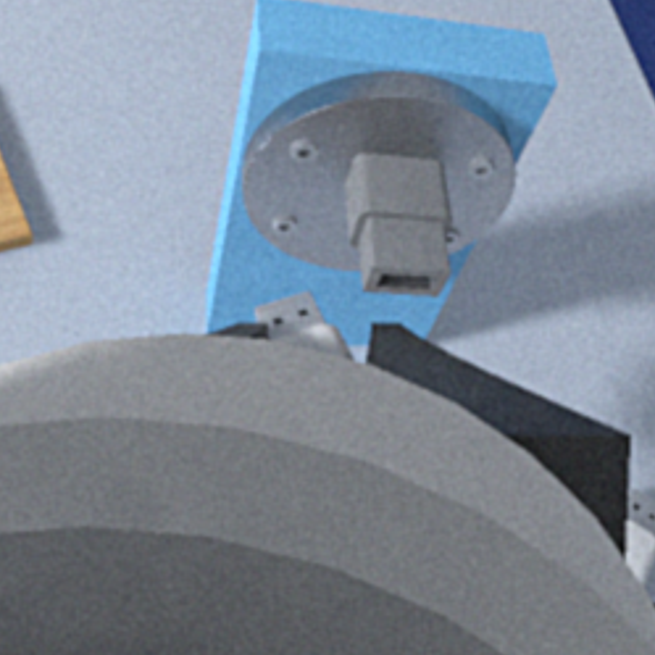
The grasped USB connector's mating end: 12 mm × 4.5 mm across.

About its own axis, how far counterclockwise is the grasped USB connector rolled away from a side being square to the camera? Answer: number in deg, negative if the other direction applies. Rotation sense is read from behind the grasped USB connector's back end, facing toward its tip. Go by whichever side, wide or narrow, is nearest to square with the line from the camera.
-11
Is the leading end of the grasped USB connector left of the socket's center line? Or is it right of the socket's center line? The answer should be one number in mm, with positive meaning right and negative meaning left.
-26.3
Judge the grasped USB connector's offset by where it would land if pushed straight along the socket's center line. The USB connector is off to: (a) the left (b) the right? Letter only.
a
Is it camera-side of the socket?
Yes.
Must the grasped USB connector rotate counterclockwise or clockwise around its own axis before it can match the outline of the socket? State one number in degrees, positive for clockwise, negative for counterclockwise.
13
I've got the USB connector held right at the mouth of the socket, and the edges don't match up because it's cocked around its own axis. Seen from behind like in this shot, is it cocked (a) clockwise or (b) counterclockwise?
b
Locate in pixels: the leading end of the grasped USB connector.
(283, 305)
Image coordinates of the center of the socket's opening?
(406, 282)
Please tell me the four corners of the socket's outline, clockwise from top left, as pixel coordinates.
(381, 273), (437, 277), (431, 290), (376, 286)
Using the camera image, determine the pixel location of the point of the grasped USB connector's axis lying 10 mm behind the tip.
(298, 338)
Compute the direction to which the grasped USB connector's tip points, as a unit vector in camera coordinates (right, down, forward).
[-0.38, -0.65, 0.66]
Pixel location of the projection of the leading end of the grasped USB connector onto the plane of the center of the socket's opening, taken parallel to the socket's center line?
(282, 283)
